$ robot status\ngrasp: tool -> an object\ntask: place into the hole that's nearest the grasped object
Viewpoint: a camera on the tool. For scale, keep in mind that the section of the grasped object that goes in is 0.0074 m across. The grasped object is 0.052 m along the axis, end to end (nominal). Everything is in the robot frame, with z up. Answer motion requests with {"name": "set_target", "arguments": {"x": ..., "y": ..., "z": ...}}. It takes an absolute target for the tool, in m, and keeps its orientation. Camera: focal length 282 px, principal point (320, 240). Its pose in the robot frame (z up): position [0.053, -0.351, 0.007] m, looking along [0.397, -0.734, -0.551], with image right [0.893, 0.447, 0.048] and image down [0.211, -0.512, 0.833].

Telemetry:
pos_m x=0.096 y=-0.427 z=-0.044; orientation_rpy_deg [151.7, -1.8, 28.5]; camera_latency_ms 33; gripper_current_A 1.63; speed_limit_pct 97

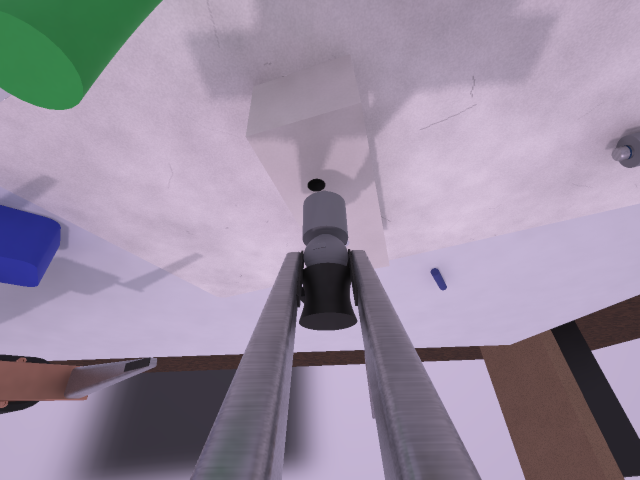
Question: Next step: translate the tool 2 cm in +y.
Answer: {"name": "set_target", "arguments": {"x": 0.096, "y": -0.407, "z": -0.044}}
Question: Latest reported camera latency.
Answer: 33 ms
